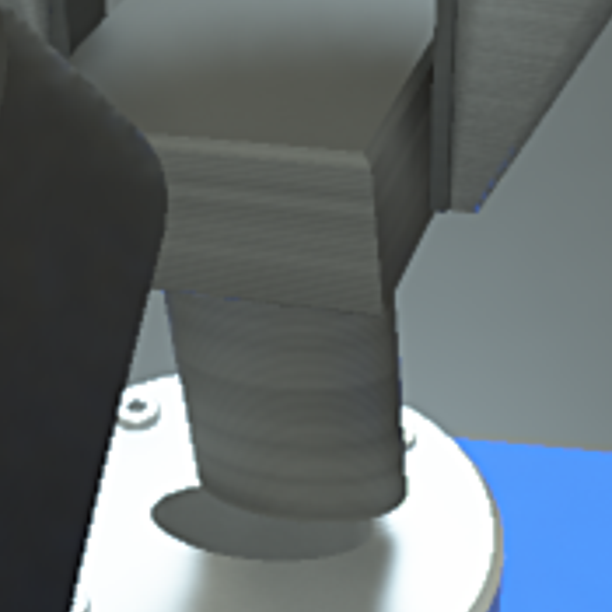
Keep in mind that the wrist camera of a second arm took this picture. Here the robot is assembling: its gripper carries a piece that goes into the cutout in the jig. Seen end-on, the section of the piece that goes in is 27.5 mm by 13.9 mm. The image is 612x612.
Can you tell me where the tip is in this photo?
[300, 482]
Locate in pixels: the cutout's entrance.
[260, 519]
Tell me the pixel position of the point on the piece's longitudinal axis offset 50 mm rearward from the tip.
[255, 124]
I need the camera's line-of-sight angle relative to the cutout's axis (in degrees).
48°
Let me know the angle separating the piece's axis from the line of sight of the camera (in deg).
49°
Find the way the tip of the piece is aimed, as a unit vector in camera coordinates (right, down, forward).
[0.09, 0.76, 0.64]
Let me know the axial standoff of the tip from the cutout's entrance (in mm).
4 mm
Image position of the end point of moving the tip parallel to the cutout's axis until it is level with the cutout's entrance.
[300, 504]
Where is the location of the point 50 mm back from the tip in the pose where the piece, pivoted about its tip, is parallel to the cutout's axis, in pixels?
[293, 121]
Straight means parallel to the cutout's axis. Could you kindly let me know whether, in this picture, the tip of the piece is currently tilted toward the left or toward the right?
The tip is tilted toward the right.
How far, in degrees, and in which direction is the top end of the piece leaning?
5° to the left
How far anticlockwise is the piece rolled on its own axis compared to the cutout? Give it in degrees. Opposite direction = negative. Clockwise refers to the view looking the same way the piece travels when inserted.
-10
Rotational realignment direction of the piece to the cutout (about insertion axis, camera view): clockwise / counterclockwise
counterclockwise
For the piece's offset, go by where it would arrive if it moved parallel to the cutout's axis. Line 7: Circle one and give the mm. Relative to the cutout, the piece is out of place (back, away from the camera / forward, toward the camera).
Back, away from the camera, 3 mm
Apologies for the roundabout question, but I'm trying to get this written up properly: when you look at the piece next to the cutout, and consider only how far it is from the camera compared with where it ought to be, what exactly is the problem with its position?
It's too far from the camera
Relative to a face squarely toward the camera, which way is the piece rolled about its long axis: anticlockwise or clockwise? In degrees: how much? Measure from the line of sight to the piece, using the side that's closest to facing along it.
clockwise, 24°
